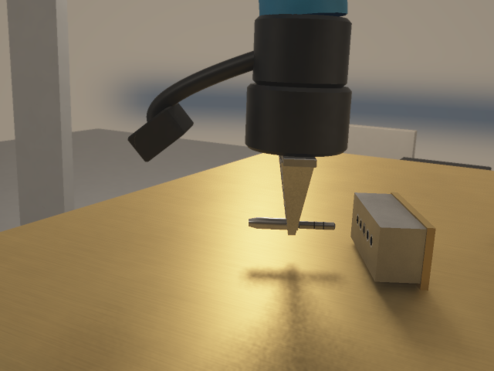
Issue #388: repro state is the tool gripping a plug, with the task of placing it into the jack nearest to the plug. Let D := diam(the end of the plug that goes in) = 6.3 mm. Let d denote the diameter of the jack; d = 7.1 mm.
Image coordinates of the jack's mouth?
(360, 224)
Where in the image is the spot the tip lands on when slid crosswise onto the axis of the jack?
(335, 223)
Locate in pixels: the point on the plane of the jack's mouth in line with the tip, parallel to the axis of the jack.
(360, 227)
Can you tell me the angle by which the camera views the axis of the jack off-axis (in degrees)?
78.3°
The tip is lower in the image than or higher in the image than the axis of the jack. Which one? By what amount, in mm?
Lower, 2 mm
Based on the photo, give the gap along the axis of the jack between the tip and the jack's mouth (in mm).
21 mm
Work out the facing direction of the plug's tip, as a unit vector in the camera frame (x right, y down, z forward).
[1.00, 0.04, -0.01]
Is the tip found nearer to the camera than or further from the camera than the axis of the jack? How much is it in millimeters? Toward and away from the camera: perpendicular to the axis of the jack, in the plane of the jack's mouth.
Unclear from this view: probably between 11 mm nearer and 5 mm further. A closer look or another angle would help.
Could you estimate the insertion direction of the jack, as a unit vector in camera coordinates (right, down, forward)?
[1.00, 0.04, 0.00]
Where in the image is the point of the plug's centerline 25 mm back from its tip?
(304, 224)
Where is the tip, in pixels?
(334, 226)
